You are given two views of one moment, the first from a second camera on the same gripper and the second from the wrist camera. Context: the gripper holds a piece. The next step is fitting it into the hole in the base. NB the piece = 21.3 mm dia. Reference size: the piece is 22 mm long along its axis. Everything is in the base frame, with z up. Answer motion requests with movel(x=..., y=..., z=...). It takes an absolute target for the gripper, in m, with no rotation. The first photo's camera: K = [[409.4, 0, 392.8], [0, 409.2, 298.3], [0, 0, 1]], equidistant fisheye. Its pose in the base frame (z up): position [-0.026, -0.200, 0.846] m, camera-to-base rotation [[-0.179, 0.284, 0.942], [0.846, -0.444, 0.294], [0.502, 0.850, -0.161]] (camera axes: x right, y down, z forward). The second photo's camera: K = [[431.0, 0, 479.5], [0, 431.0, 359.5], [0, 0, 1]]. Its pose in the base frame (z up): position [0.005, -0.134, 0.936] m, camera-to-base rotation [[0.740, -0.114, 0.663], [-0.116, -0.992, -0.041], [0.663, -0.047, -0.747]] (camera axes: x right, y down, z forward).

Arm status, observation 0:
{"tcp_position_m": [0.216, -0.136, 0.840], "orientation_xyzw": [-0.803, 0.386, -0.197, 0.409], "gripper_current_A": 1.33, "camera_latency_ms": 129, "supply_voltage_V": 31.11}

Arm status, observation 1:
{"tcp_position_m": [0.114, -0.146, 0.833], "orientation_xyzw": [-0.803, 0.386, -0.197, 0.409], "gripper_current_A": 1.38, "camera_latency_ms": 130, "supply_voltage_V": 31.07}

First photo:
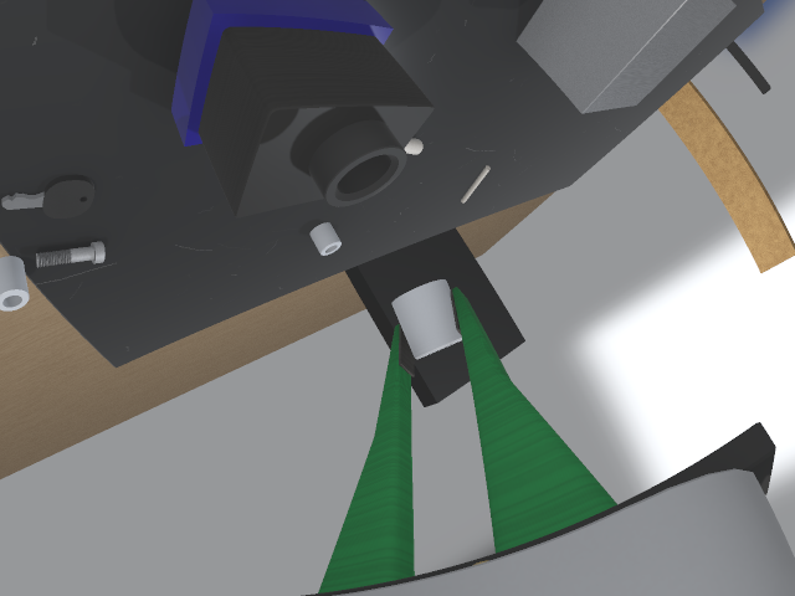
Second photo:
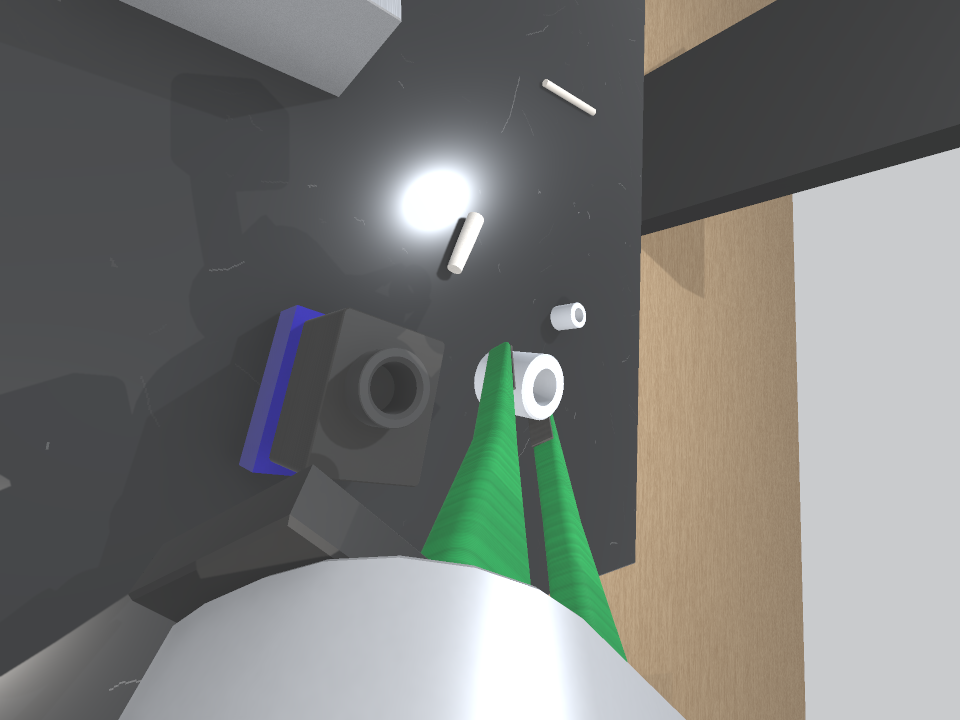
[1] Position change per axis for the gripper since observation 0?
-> [-0.102, -0.010, -0.007]
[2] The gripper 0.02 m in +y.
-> movel(x=0.114, y=-0.126, z=0.833)
